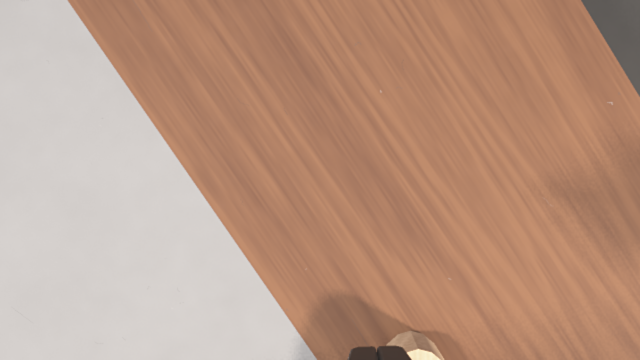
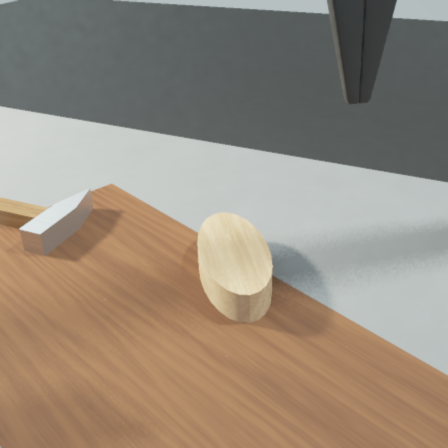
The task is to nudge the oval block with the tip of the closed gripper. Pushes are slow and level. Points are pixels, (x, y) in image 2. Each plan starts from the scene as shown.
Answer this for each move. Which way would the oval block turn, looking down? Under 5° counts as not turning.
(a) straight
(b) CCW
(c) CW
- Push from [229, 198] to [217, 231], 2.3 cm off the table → b
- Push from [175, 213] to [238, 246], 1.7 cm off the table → c
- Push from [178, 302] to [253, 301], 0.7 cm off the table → b
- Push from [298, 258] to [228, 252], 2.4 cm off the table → a
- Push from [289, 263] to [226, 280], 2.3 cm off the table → c
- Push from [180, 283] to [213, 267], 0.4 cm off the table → c
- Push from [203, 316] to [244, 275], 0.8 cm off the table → b
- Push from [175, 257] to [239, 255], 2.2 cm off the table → a
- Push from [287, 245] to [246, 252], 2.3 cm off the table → a
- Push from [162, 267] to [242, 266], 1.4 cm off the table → b
